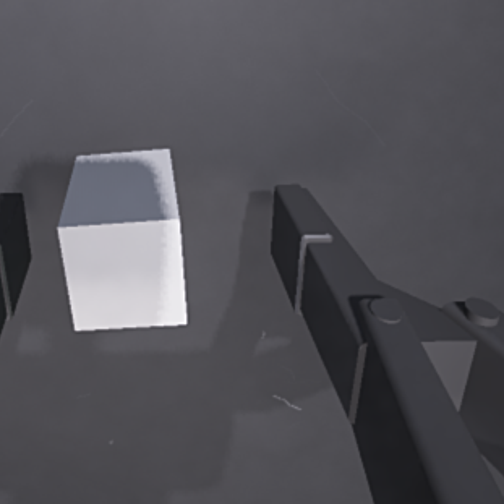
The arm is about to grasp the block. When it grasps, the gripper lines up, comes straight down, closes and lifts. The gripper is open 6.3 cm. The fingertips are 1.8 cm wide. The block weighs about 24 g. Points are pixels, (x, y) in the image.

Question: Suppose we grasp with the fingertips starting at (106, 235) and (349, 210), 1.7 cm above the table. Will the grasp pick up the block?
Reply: No.
